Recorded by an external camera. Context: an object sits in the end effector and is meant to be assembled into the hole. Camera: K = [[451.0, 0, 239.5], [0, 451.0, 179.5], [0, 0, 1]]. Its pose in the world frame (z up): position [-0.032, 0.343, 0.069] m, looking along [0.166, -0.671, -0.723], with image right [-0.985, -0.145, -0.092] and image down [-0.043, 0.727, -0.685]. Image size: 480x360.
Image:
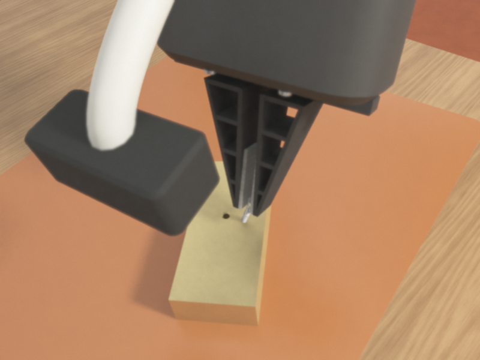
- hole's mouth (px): x=226, y=215
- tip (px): x=243, y=220
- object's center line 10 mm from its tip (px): x=248, y=210
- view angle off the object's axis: 31 degrees
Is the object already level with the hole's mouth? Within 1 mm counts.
yes
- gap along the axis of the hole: 0.6 mm
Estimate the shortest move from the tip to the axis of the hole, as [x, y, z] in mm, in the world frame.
[10.0, -3.0, 0.0]
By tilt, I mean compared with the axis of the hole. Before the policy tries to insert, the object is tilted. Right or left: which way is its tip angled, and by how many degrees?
Left, 16 degrees
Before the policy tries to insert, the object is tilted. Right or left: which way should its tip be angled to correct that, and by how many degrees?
Right, 16 degrees
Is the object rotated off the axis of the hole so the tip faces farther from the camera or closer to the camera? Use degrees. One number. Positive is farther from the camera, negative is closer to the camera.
+12
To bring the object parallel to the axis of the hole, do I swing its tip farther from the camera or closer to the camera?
closer
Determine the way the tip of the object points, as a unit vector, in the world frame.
[0.31, -0.11, -0.94]
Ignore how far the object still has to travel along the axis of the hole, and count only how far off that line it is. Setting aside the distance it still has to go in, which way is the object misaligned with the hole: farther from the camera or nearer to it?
Nearer
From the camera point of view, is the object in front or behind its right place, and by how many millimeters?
In front, 5.6 mm
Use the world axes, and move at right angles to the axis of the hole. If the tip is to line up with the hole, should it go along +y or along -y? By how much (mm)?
-y, 3.0 mm
